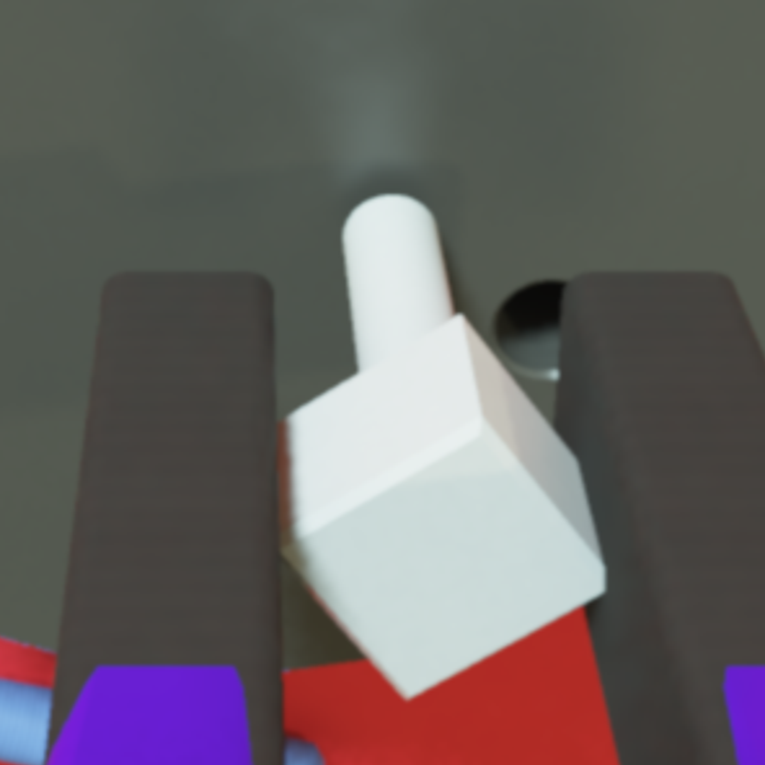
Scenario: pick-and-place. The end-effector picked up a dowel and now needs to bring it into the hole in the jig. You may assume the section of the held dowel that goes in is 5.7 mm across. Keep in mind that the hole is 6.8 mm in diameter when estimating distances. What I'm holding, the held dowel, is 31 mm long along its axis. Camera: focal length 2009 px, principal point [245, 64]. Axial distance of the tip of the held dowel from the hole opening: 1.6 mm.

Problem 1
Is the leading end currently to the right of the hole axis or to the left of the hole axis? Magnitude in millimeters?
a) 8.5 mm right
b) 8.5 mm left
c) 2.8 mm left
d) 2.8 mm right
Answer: b
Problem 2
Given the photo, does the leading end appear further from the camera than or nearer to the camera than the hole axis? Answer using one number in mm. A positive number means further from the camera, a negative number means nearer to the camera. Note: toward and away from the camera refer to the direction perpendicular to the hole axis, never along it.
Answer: -9.9
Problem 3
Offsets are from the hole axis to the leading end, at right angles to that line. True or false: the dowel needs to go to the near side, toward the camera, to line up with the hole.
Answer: False
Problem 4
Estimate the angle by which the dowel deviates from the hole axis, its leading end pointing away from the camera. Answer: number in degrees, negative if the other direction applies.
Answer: -1
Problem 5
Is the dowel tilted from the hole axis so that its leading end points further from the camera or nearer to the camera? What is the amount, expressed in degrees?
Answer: 1 degree nearer
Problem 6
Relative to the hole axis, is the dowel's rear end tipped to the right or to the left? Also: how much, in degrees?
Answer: 1 degree right
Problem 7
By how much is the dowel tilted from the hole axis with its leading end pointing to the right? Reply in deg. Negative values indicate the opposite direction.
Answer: -1
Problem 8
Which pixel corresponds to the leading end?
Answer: [390, 234]
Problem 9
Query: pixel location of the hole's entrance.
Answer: [548, 329]
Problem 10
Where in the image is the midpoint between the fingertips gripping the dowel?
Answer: [414, 376]
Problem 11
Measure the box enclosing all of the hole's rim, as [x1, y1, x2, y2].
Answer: [495, 283, 602, 374]
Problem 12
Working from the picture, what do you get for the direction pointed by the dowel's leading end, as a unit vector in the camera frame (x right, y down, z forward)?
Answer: [-0.02, -0.44, 0.90]
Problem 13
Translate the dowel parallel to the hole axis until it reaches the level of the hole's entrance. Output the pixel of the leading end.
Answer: [388, 221]
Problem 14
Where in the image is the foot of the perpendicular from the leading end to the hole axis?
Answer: [552, 343]
